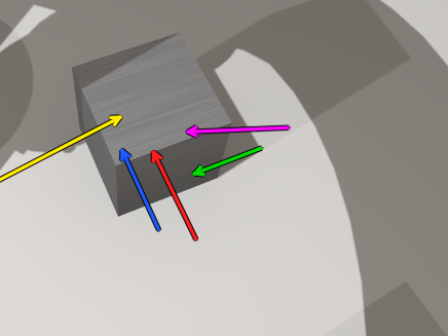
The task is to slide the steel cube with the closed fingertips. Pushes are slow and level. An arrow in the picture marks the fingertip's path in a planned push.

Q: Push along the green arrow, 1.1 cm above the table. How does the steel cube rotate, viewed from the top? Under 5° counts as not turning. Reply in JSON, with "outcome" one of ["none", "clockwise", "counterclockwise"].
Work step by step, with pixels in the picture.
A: The push goes from (260, 148) to (194, 173).
In the picture, it goes mostly left.
The center of mass is at (148, 125). Projected to the push's height, it's at (148, 139).
The push's line passes below the center of mass.
Pushing left, below the center of mass, turns it clockwise.
Answer: {"outcome": "clockwise"}
